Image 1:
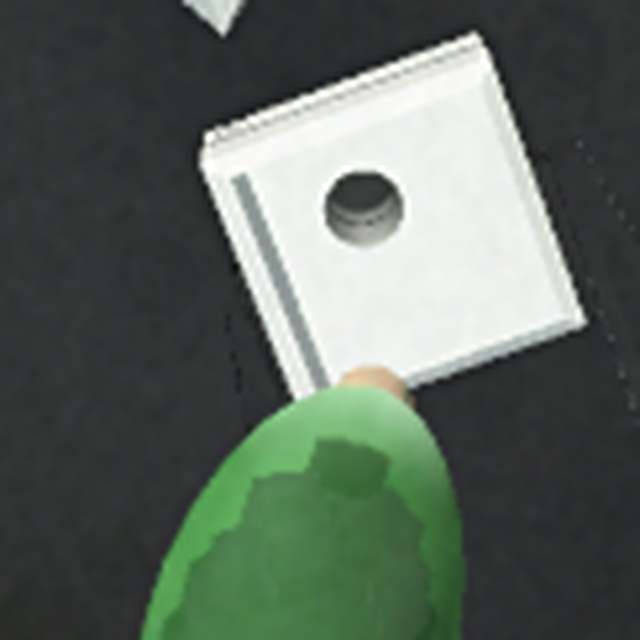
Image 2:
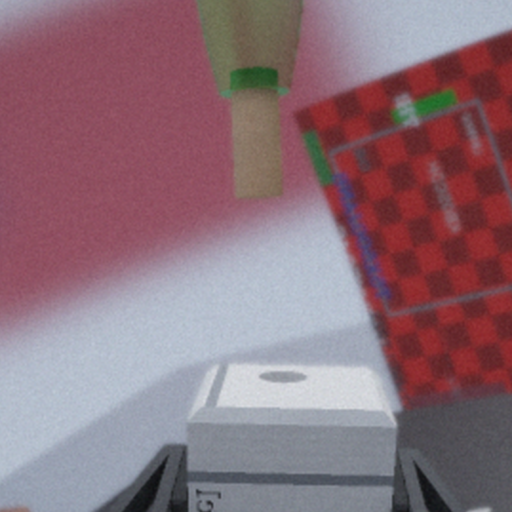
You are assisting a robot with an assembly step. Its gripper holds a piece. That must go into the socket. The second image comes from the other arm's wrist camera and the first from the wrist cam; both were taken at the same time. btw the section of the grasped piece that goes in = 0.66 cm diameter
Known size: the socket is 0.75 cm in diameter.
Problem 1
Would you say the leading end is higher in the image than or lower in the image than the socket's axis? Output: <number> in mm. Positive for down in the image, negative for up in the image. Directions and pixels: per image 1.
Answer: +9.7
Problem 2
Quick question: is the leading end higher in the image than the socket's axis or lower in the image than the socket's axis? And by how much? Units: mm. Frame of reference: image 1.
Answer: Lower, 9.7 mm
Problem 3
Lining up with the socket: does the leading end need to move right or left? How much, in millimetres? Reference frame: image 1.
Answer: Right, 0.1 mm
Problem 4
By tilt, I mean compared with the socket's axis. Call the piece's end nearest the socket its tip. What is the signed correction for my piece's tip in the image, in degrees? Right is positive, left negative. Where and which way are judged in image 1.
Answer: -6°
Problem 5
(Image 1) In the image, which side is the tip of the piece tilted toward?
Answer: Right
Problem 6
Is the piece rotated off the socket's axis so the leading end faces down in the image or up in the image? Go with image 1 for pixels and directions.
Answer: Down
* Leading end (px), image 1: (371, 402)
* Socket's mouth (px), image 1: (364, 209)
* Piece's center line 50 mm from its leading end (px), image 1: (316, 587)
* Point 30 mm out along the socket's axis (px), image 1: (375, 294)
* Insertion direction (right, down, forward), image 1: [0.00, -0.37, 0.93]
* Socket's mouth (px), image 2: (283, 376)
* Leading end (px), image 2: (259, 197)
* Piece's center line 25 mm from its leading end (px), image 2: (251, 23)
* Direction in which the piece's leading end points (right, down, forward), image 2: [0.05, 0.98, 0.21]
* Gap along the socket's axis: 27.9 mm
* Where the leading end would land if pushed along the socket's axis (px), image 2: (256, 392)
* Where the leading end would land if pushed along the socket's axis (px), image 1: (361, 310)
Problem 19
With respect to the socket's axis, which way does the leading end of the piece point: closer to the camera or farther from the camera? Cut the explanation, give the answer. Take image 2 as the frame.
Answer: Closer
